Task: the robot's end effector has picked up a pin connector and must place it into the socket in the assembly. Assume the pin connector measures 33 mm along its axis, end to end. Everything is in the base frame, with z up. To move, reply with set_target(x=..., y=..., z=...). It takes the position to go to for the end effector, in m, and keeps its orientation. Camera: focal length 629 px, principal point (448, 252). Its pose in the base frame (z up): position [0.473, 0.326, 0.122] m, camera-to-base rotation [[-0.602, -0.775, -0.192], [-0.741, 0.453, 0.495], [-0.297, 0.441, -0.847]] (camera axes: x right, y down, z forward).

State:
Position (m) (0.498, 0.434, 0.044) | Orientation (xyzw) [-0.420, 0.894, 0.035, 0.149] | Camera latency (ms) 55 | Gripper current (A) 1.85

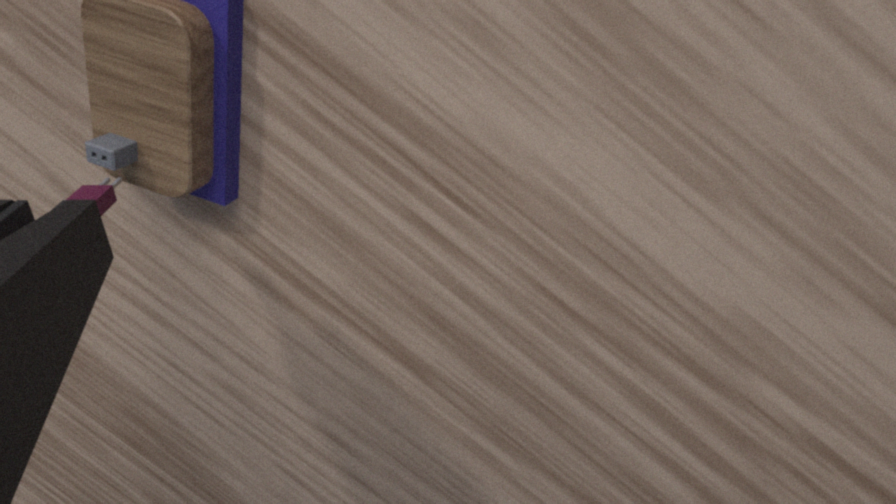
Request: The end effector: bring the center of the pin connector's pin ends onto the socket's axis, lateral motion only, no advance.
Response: set_target(x=0.504, y=0.434, z=0.044)

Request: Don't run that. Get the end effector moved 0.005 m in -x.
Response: set_target(x=0.493, y=0.434, z=0.044)
